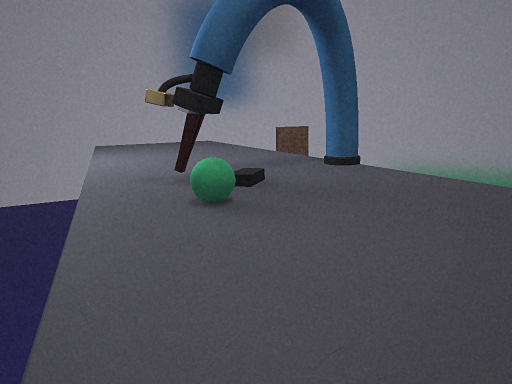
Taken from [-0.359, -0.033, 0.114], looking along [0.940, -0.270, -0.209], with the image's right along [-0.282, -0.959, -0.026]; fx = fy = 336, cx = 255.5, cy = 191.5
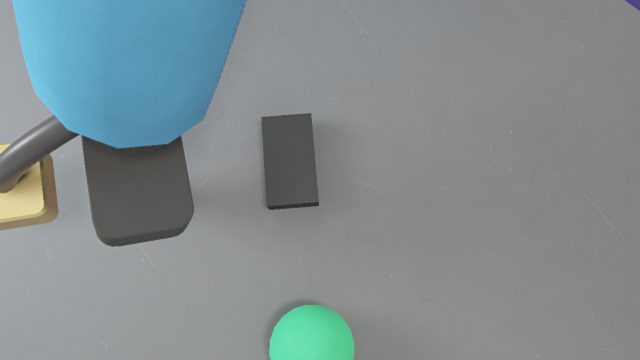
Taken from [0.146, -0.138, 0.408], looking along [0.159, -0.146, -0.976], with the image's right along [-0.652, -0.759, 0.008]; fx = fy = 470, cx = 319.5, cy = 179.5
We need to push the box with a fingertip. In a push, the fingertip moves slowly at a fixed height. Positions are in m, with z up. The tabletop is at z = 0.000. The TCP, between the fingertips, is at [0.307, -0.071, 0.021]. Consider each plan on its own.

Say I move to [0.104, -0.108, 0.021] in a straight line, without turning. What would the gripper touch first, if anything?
The ball

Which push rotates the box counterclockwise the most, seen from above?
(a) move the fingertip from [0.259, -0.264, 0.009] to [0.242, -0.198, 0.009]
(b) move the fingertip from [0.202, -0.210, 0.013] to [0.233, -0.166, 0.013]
(a)

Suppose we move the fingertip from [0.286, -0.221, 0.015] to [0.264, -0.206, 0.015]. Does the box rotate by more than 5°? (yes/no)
no

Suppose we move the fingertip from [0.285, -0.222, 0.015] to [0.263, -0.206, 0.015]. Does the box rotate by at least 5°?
No.

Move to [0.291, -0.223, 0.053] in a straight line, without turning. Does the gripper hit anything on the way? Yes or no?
No

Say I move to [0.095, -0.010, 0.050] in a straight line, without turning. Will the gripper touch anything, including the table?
No
